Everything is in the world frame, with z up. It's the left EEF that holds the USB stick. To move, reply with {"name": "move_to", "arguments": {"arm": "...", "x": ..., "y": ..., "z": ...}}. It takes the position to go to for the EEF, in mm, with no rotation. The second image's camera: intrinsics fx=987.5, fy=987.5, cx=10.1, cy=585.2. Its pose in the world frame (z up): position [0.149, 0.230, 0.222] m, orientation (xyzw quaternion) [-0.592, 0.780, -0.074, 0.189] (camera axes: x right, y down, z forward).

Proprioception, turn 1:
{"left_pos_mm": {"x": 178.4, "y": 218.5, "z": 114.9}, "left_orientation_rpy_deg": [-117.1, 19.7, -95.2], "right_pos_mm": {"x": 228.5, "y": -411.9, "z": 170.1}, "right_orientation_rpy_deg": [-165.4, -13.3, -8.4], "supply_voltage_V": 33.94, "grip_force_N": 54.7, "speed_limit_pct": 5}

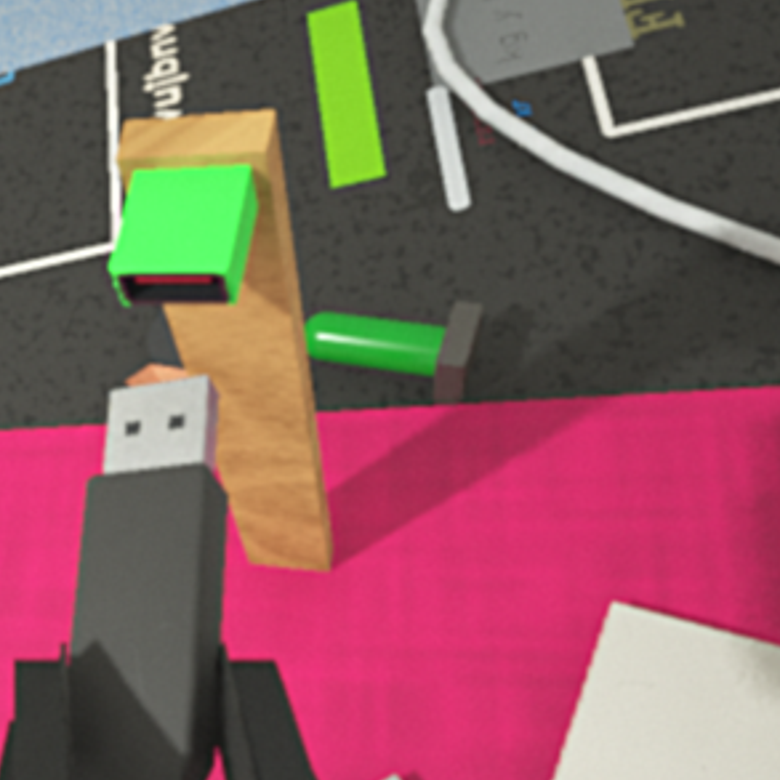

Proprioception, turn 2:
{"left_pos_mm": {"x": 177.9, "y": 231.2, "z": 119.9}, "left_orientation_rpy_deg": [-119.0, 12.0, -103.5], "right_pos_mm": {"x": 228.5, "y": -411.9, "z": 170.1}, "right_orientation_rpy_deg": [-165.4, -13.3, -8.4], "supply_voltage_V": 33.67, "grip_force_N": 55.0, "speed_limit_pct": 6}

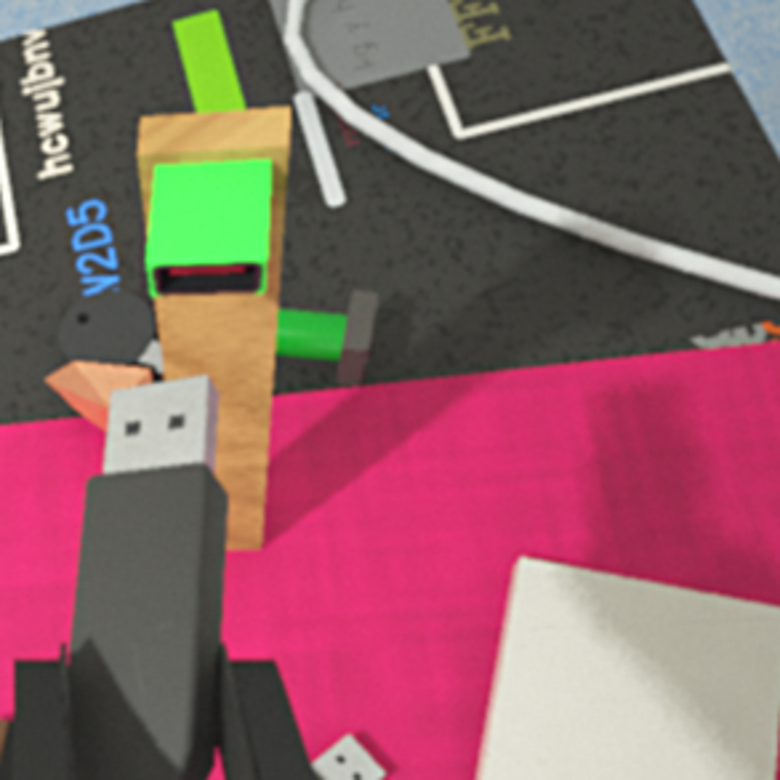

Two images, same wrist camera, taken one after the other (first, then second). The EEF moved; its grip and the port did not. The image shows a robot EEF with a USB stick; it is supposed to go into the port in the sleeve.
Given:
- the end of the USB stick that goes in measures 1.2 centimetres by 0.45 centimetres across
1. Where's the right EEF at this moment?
{"x": 228.5, "y": -411.9, "z": 170.1}

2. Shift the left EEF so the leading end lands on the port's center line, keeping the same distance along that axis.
{"name": "move_to", "arguments": {"arm": "left", "x": 176.7, "y": 227.9, "z": 110.8}}

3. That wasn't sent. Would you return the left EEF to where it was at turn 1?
{"name": "move_to", "arguments": {"arm": "left", "x": 178.4, "y": 218.5, "z": 114.9}}

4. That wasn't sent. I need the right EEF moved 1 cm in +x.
{"name": "move_to", "arguments": {"arm": "right", "x": 238.5, "y": -411.9, "z": 170.1}}
